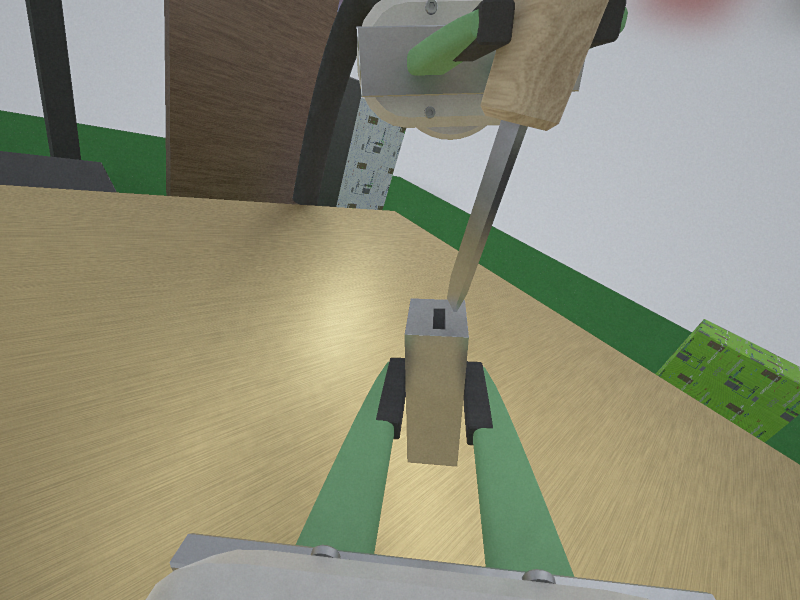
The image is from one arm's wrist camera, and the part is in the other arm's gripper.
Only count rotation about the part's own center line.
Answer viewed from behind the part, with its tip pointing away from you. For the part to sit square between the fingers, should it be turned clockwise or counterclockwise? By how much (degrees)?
Clockwise, 7°
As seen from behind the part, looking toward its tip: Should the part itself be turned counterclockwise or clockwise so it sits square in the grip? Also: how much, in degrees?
Clockwise, 7°
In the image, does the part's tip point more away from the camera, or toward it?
Away
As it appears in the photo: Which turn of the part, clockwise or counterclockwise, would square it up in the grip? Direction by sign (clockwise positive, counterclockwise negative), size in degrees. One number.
7
